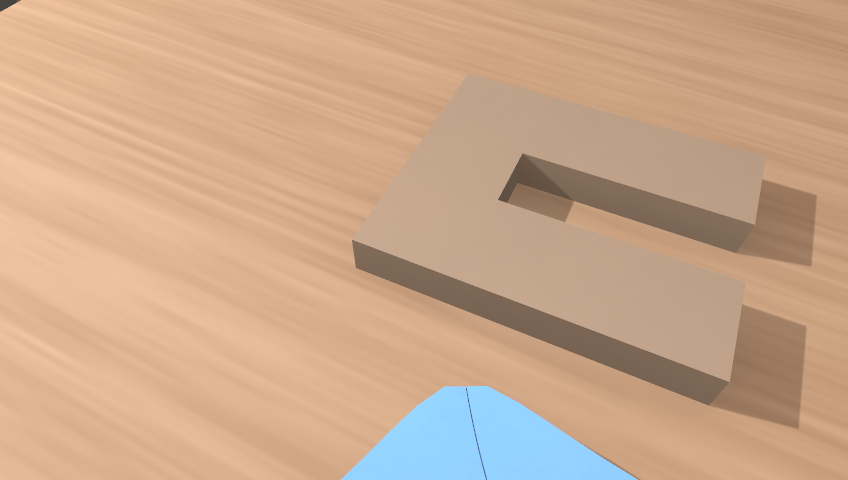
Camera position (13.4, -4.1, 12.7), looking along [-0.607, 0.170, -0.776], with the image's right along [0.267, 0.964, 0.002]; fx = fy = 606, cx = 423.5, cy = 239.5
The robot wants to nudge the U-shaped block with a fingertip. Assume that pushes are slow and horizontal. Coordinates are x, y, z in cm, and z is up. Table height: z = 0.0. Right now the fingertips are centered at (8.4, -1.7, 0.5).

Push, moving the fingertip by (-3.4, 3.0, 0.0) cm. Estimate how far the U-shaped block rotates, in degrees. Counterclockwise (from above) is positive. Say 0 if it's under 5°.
0

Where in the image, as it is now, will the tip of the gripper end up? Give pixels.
(536, 251)

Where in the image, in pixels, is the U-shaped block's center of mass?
(556, 206)

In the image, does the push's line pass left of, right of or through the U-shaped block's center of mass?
Through it

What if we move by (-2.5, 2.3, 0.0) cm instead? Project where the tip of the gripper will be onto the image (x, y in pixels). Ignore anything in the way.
(523, 285)
